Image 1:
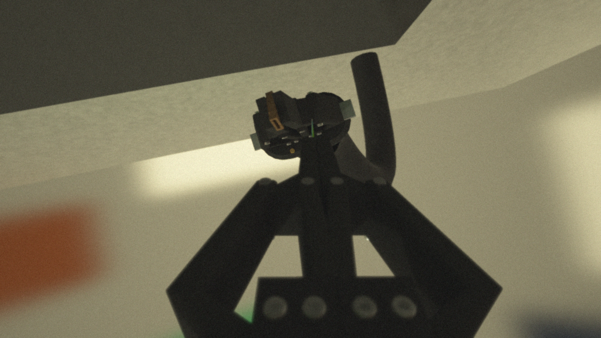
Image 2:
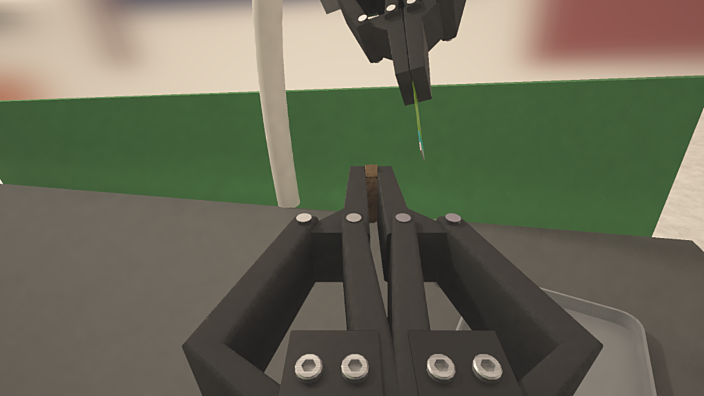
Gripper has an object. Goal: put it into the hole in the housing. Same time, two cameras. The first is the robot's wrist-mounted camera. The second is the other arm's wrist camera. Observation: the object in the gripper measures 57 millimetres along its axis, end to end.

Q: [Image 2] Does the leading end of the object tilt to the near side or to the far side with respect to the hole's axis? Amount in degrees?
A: Near side, 30°
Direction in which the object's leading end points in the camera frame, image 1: [0.00, -0.52, 0.85]
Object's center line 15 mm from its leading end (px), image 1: [313, 134]
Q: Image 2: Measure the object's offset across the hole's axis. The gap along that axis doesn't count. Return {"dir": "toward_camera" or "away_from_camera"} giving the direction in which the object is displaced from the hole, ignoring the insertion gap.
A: {"dir": "toward_camera"}
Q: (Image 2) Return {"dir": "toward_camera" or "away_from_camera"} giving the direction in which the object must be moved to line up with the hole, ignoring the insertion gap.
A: {"dir": "away_from_camera"}
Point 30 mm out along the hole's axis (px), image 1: [283, 164]
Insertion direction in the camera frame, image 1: [-0.18, -0.86, 0.49]
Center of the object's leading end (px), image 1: [312, 124]
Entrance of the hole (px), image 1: [276, 124]
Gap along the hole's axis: 3.3 mm
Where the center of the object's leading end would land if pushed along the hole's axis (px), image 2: [422, 164]
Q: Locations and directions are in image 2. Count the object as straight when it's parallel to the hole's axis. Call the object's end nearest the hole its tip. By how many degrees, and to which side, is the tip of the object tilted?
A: 3° to the right
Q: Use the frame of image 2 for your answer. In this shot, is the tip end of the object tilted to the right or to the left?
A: It's tilted to the right.
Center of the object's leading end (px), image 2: [422, 156]
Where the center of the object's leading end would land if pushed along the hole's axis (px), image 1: [311, 120]
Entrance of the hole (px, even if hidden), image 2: [370, 165]
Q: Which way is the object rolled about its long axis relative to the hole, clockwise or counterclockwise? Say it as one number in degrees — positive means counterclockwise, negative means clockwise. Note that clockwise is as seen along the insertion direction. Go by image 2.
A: -21
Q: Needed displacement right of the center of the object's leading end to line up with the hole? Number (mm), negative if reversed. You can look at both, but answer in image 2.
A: -21.4
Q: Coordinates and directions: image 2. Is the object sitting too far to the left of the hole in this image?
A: No
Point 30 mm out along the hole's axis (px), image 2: [370, 95]
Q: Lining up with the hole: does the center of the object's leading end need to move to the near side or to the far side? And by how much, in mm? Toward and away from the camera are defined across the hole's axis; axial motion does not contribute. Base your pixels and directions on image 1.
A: Near side, 3.4 mm
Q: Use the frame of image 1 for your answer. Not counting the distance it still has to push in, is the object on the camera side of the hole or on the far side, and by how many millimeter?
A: On the far side, 3.4 mm.
